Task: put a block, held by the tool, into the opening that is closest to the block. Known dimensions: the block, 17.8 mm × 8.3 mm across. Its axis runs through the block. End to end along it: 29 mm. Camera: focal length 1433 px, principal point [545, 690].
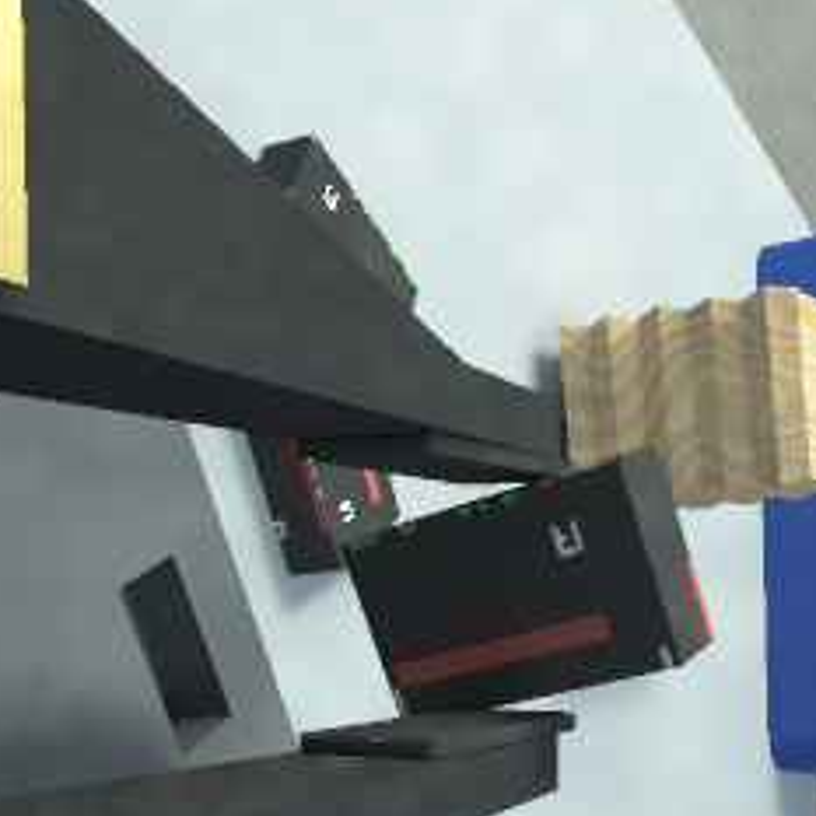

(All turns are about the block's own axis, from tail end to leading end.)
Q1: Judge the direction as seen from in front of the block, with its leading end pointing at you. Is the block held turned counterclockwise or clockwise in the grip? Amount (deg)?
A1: clockwise, 15°
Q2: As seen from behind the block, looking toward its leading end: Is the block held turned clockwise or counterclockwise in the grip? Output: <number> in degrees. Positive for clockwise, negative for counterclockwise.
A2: -15
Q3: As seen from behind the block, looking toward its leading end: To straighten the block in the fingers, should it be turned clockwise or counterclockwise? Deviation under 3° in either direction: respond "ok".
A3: clockwise
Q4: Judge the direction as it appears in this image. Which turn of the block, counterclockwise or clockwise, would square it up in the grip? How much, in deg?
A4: clockwise, 15°
